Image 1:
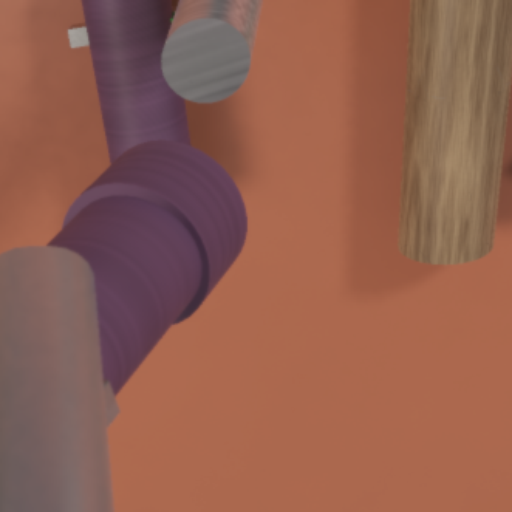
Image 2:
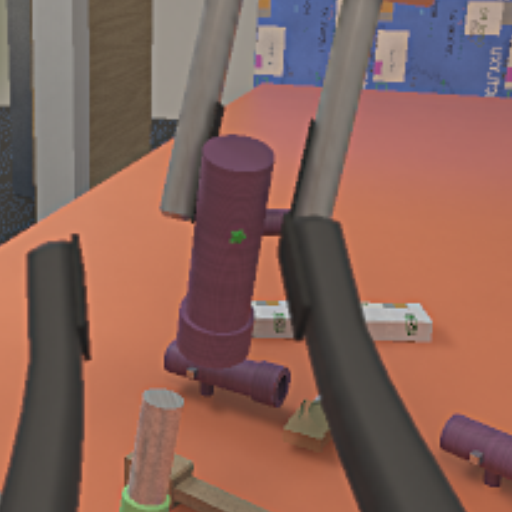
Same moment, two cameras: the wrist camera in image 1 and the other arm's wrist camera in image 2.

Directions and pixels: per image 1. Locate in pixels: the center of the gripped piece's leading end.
(174, 212)
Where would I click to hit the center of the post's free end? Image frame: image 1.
(205, 61)
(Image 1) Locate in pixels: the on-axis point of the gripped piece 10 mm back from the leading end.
(138, 252)
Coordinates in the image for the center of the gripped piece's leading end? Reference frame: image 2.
(212, 344)
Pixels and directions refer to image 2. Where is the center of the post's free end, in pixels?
(163, 398)
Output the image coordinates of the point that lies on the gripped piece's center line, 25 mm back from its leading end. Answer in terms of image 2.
(223, 268)
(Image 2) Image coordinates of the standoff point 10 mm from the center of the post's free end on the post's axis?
(169, 365)
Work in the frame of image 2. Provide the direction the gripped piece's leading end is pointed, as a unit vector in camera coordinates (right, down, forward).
[-0.02, 0.83, 0.56]
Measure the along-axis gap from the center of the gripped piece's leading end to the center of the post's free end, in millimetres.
19.3
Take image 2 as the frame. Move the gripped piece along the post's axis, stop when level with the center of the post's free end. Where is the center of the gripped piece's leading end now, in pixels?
(200, 409)
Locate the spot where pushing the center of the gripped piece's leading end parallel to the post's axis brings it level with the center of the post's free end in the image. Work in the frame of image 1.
(193, 135)
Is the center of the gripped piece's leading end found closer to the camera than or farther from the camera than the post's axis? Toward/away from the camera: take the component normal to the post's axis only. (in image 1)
Farther
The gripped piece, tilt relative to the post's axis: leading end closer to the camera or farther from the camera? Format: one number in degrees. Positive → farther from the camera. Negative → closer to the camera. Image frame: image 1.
-2
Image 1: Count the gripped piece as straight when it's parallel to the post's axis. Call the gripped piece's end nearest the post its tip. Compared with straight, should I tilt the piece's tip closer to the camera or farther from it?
Farther from the camera.
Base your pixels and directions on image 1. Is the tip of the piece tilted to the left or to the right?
The tip is tilted to the right.
